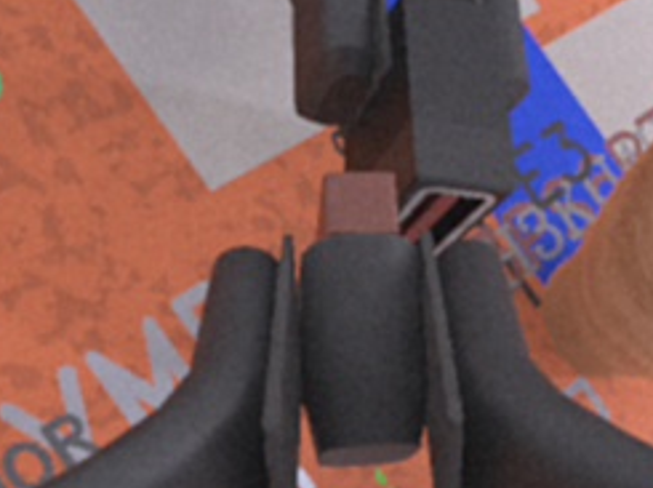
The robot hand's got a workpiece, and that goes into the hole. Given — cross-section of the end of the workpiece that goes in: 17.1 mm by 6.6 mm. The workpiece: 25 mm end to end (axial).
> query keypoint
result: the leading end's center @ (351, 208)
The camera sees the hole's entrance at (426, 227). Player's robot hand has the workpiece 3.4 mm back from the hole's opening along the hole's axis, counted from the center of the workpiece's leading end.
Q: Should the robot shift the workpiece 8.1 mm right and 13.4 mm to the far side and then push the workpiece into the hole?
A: No. Swing the workpiece's back end 2° to the near side, pivoting on its leading end. Roll it 14° clockwise, as seen from its back end. Then make that move, and guide it straight in.

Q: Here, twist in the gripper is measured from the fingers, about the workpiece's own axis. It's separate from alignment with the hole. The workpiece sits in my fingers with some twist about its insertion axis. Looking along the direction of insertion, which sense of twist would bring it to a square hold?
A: Counterclockwise

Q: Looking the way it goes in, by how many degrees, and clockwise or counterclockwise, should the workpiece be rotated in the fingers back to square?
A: It should be rotated 6° counterclockwise back to square.

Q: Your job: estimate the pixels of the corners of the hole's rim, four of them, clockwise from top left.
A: (428, 190), (489, 198), (425, 258), (371, 253)

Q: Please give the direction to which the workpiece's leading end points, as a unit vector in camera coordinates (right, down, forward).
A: [-0.08, -0.96, 0.28]

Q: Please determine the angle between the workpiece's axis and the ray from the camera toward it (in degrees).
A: 67

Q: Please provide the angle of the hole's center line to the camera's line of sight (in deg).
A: 66

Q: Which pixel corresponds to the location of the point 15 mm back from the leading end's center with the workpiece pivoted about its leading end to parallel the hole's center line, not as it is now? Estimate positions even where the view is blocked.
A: (357, 350)

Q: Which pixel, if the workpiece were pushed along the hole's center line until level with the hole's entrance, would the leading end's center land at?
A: (349, 178)
